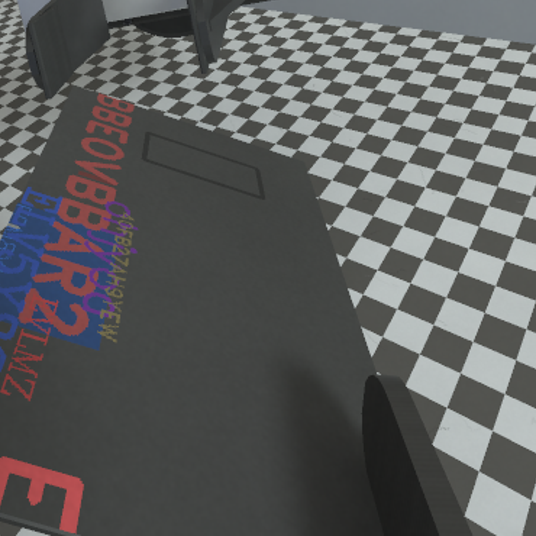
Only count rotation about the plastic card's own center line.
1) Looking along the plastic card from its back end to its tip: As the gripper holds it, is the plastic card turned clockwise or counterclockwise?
Clockwise
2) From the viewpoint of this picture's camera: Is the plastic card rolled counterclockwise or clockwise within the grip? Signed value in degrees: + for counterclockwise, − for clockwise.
-19
